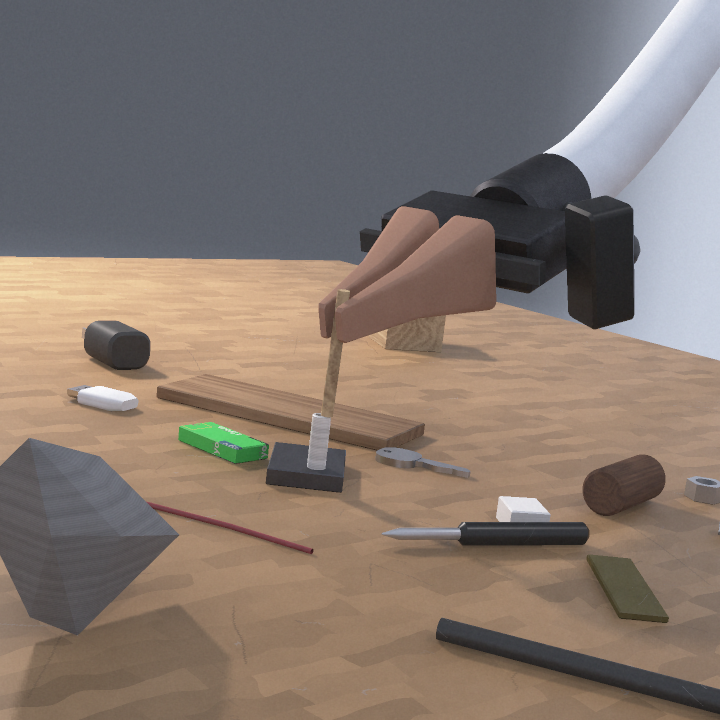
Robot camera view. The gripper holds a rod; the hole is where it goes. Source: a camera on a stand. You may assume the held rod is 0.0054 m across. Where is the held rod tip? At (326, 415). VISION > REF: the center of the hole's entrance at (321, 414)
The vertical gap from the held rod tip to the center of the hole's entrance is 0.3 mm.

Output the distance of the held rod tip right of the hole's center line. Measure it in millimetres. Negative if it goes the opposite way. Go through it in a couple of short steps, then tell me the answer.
Lower end at (326, 415), hole at (321, 414)
Gap along the axis ≈ 0.3 mm
Pushed straight in, it lands at (326, 416)
Its miss has a component of 4.9 px right
Scale that way ≈ 2.28 px/mm
Offset = 4.9 / 2.28 = 2.1 mm
So: 2.1
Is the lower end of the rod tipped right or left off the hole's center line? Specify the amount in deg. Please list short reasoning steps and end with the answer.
Lower end at (326, 415)
50 mm back along its center line: (341, 304)
If it were straight, that would be at (339, 303)
The difference has a component of 2.7 px right
At about 2.32 px/mm, that's 2.7 / 2.32 = 1.2 mm
Its back end leans asin(1.2 / 50) = 1° that way, so its lower end points left
So: left, 1 deg
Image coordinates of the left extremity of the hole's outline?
(315, 414)
